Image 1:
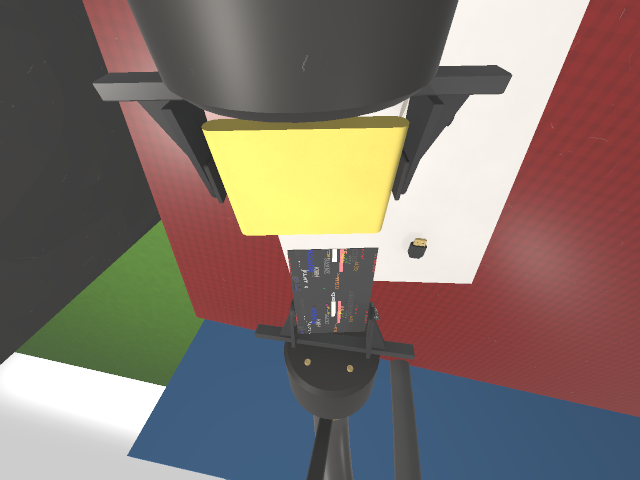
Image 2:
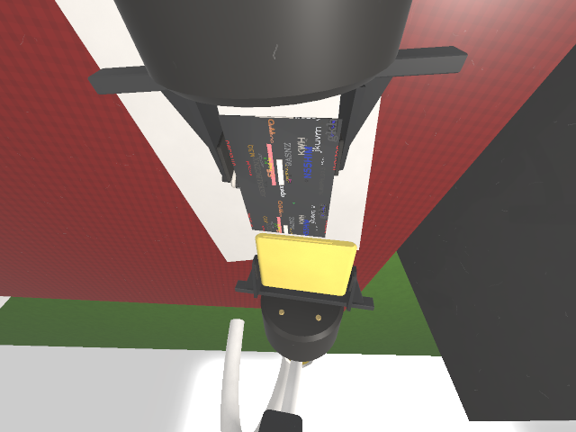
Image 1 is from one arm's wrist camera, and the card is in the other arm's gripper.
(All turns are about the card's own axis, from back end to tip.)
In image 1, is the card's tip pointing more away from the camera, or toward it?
Toward

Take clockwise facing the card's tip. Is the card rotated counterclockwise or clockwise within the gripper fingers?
Counterclockwise
